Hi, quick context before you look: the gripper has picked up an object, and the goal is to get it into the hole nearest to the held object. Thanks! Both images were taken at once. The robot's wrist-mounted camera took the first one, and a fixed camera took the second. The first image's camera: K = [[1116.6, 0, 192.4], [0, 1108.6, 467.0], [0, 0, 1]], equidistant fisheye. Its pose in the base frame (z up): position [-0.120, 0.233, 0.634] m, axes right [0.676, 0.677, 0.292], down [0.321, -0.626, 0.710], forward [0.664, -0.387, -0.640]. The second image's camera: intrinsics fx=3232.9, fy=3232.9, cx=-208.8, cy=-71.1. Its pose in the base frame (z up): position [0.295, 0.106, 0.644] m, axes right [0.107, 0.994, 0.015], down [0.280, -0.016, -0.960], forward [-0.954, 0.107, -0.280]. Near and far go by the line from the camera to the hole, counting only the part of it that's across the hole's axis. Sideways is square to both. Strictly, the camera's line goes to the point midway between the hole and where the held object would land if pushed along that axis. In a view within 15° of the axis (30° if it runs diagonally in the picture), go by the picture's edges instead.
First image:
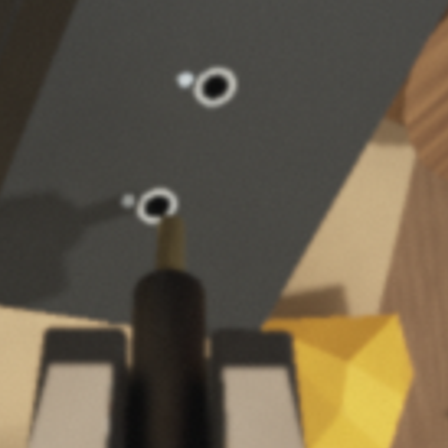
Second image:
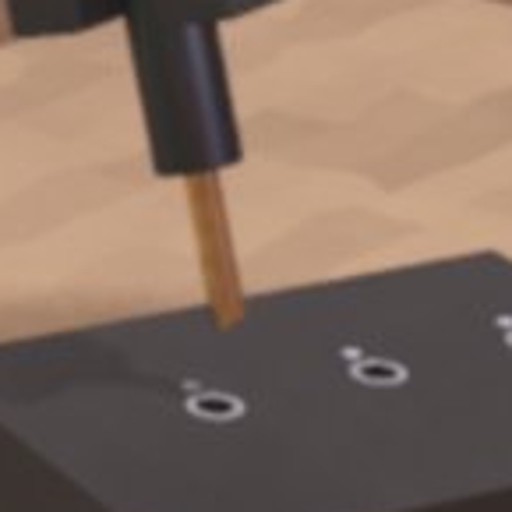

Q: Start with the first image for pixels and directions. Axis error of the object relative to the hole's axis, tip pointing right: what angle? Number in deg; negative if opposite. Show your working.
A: Tip at [170, 222]
30 mm back along its center line: [168, 355]
If it were straight, that would be at [235, 350]
The difference has a component of 62.1 px left
At about 7.8 px/mm, that's 62.1 / 7.8 = 8.0 mm
Its back end leans asin(8.0 / 30) = 15° that way, so its tip points right
Final answer: +15
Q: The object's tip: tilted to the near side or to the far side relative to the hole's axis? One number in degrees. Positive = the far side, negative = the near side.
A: +7
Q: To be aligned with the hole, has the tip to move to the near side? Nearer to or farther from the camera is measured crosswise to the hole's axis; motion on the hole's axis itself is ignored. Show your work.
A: The first image: tip at [170, 222], hole at [157, 206]
The second image: tip at [230, 324], hole at [215, 406]
Let g be the gap along the axis, d the offset away from the first image's camera, and s the offset to the right in the first image
s ≈ 0.7 mm
In the first image it looks 3.1 mm out along the axis: 0.6 g + 0.8 d = 3.1
In the second image it looks 9.0 mm out along the axis: 0.91 g - 0.41 d - 0.07 s = 9.0
Solving: g = 8.7 mm, d = -2.7 mm
Final answer: No
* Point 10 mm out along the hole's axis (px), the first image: [175, 242]
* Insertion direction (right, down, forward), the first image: [-0.29, -0.71, 0.64]
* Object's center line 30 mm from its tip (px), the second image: [178, 59]
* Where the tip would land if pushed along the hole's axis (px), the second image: [226, 397]
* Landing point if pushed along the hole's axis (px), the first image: [155, 191]
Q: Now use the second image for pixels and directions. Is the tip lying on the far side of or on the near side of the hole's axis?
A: Far side
